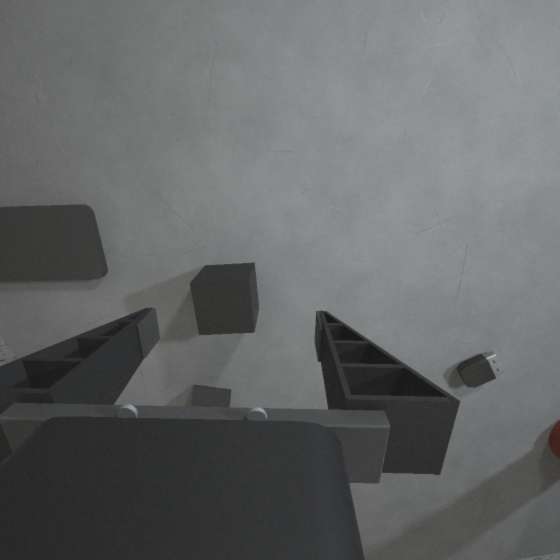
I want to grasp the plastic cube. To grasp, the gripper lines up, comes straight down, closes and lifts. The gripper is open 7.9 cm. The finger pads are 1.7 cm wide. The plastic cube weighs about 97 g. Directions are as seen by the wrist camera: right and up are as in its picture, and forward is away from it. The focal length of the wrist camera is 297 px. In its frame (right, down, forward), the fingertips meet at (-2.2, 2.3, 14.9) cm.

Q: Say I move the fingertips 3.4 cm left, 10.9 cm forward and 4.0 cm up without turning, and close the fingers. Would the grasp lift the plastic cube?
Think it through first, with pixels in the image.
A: Open fingertips: (170, 259) and (260, 261)
Their height above the table: 2.0 cm
Way in: clear.
The fingers overlap it by 2.8 cm from their tips.
They only catch its edge, so the first finger pushes it aside.
Answer: No.

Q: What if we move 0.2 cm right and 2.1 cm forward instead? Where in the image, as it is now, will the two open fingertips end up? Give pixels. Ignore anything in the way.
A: (176, 318) and (313, 320)

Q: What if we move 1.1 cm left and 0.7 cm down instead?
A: (135, 338) and (292, 341)
